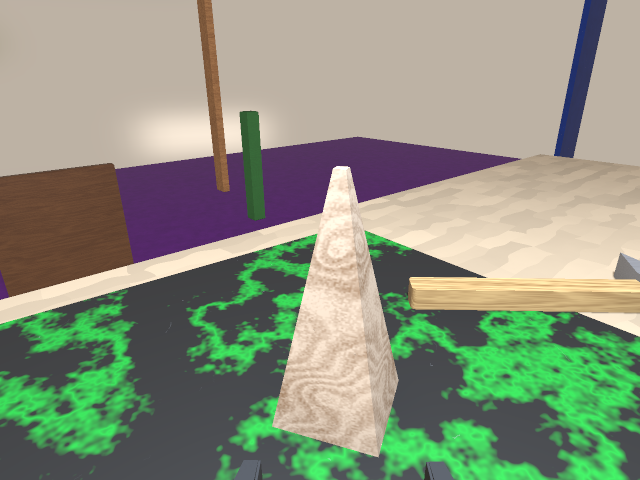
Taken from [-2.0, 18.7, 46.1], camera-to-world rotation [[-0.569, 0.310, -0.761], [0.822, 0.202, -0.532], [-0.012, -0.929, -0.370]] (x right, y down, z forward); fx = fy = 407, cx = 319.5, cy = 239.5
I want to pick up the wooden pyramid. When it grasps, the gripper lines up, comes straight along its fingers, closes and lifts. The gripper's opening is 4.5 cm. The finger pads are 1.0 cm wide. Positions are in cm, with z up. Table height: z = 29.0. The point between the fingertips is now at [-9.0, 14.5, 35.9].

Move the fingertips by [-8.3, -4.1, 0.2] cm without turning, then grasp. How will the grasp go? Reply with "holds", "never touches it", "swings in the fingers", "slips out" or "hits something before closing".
hits something before closing
